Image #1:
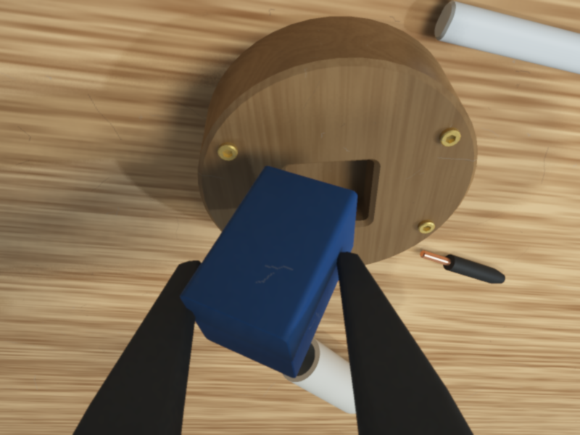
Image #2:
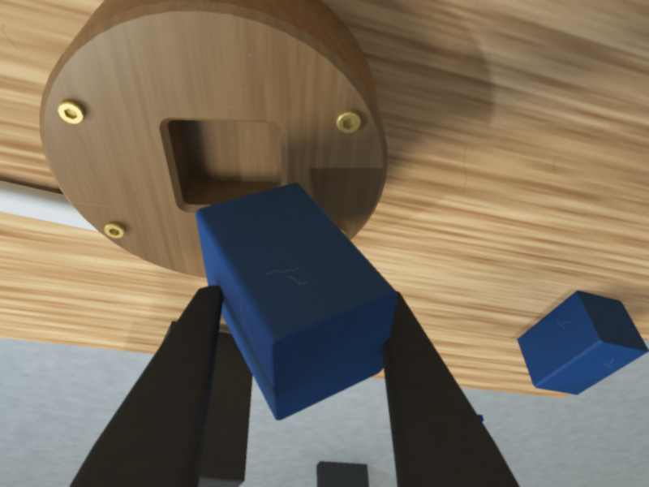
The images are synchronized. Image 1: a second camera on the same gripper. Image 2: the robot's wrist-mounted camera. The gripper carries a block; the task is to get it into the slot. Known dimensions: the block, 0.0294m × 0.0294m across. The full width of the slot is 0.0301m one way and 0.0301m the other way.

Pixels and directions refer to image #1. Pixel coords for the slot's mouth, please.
(329, 197)
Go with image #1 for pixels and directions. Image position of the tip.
(310, 208)
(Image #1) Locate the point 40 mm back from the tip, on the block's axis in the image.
(251, 319)
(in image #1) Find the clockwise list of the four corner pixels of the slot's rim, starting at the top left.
(285, 168), (375, 162), (368, 223), (290, 228)
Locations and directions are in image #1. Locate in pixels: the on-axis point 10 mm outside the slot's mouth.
(332, 218)
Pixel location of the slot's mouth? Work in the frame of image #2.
(228, 170)
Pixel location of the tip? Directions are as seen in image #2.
(252, 237)
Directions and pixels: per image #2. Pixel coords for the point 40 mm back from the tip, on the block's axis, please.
(321, 338)
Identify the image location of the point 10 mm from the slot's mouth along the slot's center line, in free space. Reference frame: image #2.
(224, 193)
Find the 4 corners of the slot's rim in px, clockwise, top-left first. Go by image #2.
(164, 123), (280, 127), (281, 210), (182, 208)
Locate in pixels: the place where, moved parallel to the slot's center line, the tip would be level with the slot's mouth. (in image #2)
(256, 200)
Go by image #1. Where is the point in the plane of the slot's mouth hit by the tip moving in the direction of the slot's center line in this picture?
(307, 175)
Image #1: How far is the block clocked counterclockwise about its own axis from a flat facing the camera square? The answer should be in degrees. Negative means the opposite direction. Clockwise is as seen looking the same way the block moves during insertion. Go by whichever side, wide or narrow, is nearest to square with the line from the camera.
+19
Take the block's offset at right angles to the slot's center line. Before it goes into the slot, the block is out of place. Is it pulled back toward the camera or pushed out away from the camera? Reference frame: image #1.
Pulled back
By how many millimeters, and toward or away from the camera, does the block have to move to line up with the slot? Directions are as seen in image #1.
11.7 mm away from the camera.
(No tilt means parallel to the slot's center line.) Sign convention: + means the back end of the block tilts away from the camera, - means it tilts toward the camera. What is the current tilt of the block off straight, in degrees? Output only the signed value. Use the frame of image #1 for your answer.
+5
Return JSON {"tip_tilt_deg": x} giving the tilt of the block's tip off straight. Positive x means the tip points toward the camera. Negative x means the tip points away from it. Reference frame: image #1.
{"tip_tilt_deg": 5}
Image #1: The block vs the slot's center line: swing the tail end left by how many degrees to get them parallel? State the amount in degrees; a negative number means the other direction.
-27
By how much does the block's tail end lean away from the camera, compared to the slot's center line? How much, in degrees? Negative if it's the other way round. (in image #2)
-12
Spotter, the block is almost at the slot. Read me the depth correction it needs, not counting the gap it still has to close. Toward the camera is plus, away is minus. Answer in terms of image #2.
+9.8 mm
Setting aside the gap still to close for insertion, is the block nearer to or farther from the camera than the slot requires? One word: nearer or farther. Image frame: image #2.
farther
